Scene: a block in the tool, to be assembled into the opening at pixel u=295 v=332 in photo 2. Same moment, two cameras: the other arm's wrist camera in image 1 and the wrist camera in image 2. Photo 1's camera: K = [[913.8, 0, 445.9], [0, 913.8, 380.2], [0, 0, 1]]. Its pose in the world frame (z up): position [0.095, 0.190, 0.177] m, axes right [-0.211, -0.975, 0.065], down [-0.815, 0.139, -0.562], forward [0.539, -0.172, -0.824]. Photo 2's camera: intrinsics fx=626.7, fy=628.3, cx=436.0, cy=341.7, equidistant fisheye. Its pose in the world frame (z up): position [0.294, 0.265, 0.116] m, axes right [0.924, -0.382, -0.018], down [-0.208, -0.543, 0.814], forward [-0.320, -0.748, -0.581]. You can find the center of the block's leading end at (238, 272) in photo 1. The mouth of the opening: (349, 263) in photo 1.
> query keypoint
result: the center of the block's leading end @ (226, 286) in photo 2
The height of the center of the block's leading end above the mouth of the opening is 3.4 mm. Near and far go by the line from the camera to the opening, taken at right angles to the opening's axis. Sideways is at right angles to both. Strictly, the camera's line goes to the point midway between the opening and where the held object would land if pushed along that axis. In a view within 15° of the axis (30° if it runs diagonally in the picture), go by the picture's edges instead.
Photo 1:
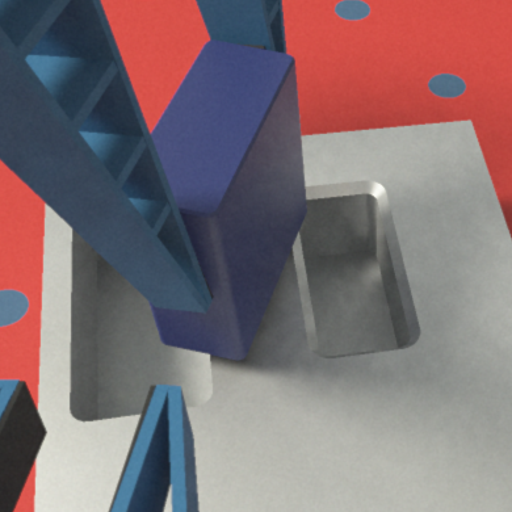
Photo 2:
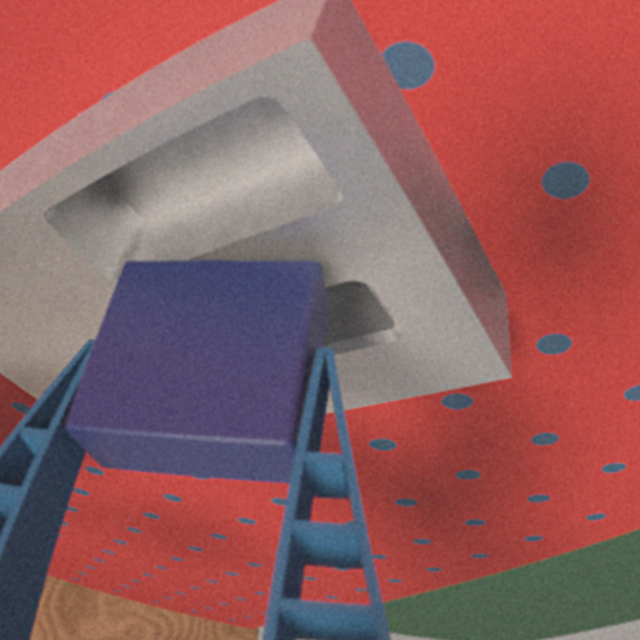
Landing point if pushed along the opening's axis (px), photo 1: (240, 283)
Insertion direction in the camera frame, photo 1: [-0.06, 0.56, 0.82]
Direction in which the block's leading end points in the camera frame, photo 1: [-0.07, 0.57, 0.82]
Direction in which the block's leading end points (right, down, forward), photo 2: [0.01, -0.81, 0.58]
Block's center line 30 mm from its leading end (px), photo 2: (192, 418)
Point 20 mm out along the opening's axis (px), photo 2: (282, 410)

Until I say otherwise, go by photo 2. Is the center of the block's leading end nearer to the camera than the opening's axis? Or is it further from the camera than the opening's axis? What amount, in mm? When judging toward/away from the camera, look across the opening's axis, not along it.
Nearer, 15 mm

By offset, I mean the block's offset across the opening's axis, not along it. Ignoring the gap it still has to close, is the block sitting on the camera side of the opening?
Yes
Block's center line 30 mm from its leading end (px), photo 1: (217, 156)
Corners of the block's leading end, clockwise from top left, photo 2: (125, 260), (319, 260), (328, 312), (149, 309)

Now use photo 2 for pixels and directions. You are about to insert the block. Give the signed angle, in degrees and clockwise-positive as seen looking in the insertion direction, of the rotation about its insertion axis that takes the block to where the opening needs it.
-24°
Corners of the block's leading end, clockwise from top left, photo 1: (234, 195), (306, 209), (242, 360), (161, 343)
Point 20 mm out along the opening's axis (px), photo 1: (347, 191)
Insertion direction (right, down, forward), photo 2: [0.02, -0.81, 0.58]
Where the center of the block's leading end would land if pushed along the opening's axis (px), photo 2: (230, 274)

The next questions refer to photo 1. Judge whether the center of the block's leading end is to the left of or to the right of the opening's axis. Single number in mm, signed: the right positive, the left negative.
-22

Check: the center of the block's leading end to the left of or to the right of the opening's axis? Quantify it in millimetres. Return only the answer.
Left, 22 mm
